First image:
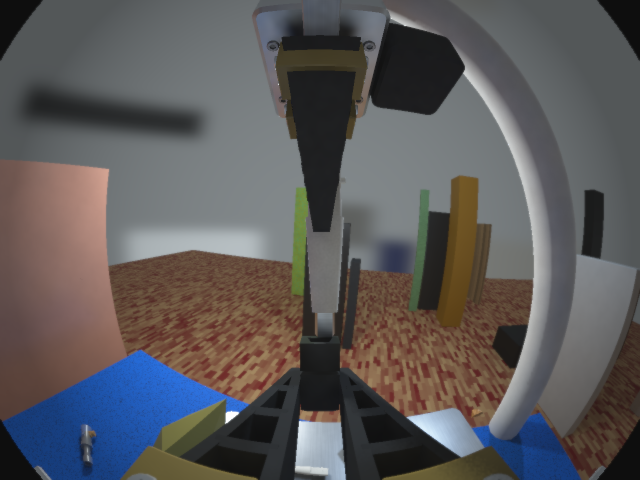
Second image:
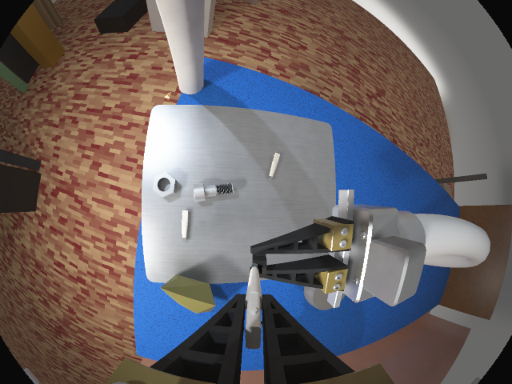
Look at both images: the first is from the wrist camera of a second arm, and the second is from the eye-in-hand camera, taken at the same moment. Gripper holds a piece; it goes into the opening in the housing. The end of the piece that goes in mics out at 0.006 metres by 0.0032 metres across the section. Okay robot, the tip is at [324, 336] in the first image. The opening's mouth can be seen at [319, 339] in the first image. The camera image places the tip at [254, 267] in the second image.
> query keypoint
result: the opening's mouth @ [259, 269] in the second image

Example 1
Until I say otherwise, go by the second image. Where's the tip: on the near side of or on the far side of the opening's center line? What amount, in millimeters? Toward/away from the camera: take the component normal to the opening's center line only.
Near side, 1.6 mm
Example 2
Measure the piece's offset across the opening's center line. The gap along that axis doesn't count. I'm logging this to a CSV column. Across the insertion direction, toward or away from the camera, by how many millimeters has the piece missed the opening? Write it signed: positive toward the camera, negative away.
1.6
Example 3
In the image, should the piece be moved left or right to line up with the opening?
Right
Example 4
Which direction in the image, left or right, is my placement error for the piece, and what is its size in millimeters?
Left, 2.6 mm
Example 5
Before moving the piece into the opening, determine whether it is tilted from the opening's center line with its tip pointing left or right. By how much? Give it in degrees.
0°
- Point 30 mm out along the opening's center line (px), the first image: [319, 239]
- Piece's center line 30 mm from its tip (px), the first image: [324, 239]
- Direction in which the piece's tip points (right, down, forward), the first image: [0.00, 0.99, -0.15]
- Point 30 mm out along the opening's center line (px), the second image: [260, 297]
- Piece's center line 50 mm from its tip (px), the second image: [253, 325]
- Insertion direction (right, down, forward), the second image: [0.00, 0.00, 1.00]
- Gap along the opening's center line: 0.4 mm
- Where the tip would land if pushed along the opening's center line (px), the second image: [254, 267]
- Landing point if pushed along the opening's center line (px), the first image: [324, 337]
